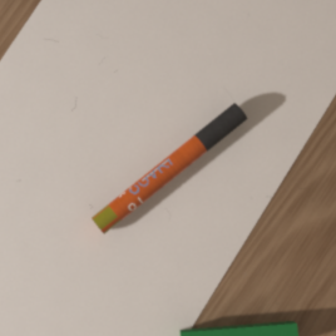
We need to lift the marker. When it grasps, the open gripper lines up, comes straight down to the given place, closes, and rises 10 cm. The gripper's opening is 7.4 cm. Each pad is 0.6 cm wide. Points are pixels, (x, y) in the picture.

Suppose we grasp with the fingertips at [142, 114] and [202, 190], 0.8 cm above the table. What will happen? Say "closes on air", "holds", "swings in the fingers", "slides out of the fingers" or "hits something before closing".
holds
